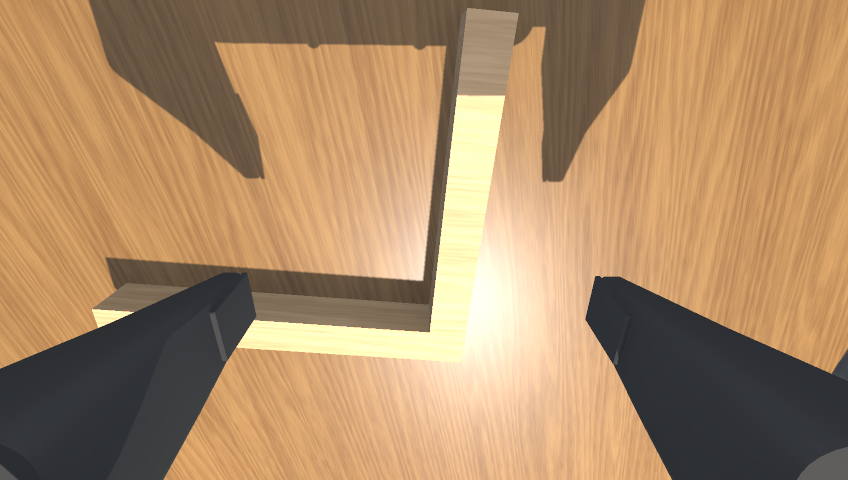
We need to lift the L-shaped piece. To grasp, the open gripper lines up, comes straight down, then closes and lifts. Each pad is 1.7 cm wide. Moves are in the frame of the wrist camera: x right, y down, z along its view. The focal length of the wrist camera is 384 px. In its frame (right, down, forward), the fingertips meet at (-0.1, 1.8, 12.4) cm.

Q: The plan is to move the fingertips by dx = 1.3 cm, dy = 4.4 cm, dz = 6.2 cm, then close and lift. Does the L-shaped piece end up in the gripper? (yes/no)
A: no
